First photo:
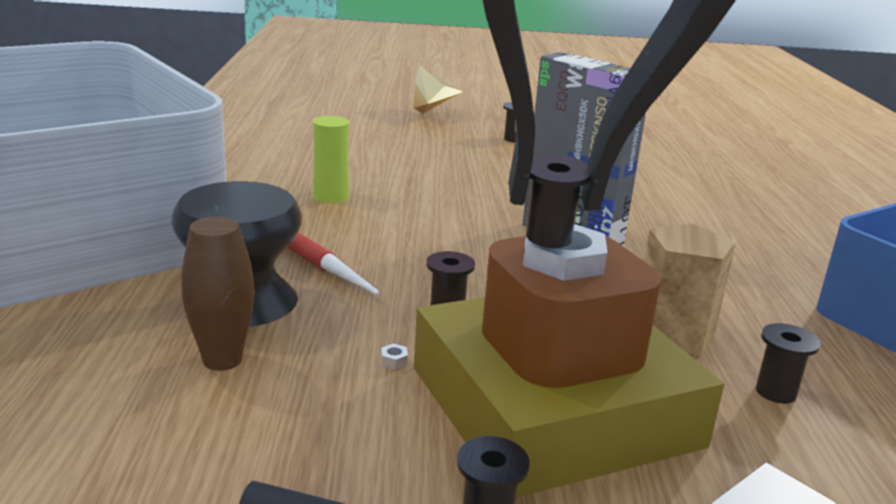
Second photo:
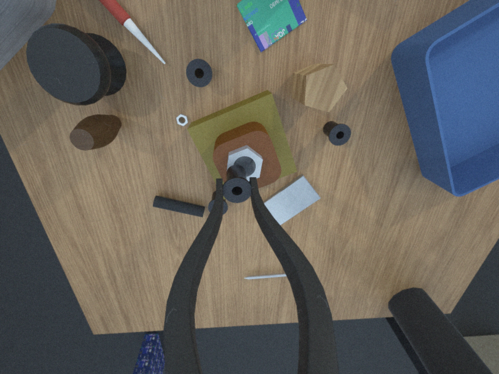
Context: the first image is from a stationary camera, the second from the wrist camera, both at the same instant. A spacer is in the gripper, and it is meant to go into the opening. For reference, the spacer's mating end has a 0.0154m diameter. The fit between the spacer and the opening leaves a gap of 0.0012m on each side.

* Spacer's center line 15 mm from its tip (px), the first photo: [554, 195]
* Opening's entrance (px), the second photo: [244, 166]
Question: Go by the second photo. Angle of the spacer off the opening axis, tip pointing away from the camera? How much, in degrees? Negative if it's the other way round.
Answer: -5
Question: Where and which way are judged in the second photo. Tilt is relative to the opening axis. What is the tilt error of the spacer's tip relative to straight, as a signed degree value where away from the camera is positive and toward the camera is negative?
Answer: -5°
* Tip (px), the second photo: [236, 173]
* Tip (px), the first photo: [549, 236]
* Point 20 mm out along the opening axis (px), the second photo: [246, 177]
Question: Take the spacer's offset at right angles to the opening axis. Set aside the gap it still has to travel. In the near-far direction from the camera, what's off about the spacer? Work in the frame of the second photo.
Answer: It's too far from the camera.
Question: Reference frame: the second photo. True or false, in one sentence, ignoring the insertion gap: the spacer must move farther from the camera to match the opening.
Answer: False, it must not move farther from the camera.
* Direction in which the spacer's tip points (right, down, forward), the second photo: [-0.07, -0.54, 0.84]
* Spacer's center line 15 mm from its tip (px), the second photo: [236, 183]
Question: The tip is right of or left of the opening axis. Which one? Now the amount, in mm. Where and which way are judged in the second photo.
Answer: Left, 7.0 mm
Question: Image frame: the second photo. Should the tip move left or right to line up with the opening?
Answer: Right
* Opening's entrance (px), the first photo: [566, 239]
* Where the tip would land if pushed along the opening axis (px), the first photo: [548, 243]
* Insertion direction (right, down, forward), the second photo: [-0.07, -0.47, 0.88]
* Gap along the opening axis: 2.5 mm
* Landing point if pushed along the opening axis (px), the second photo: [236, 172]
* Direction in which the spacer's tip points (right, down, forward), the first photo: [-0.06, 0.86, 0.50]
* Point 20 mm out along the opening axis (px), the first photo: [573, 183]
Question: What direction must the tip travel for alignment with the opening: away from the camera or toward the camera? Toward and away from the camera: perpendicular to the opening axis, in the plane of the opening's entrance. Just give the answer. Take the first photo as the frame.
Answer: Away
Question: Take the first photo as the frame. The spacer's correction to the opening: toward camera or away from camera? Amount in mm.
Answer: Away from camera, 5.6 mm.
